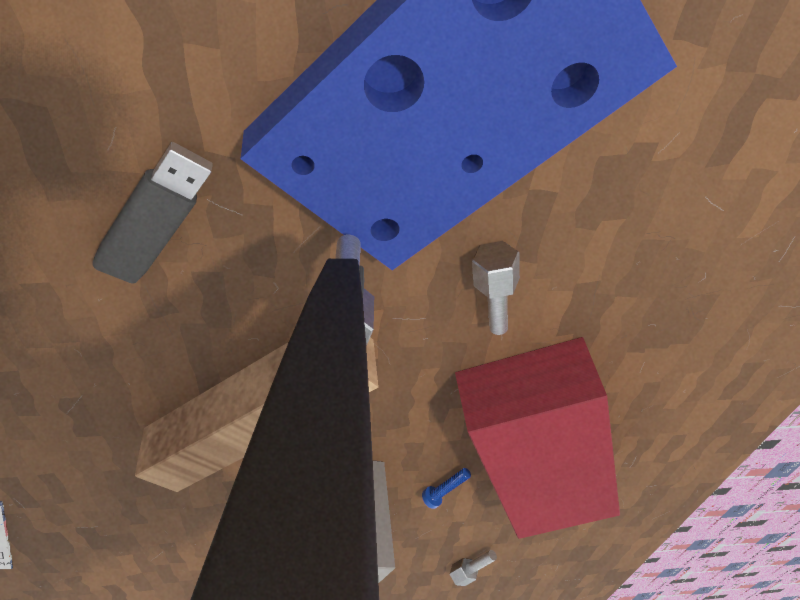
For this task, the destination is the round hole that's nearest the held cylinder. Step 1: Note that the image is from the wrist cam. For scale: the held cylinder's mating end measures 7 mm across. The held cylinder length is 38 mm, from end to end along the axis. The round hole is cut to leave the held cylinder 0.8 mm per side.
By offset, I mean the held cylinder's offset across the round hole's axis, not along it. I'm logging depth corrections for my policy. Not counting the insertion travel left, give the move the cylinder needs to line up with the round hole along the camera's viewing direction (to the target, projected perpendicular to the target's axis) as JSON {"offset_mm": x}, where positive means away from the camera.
{"offset_mm": -1.3}
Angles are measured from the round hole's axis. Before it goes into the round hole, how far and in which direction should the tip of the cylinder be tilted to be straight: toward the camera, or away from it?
5.7° toward the camera
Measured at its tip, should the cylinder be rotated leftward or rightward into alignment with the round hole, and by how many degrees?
Leftward, 5.2°
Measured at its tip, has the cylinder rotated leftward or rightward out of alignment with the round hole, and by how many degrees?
Rightward, 5.2°
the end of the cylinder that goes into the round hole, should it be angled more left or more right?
left
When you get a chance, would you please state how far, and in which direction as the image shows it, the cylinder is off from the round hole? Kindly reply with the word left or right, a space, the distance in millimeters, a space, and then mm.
left 11.1 mm
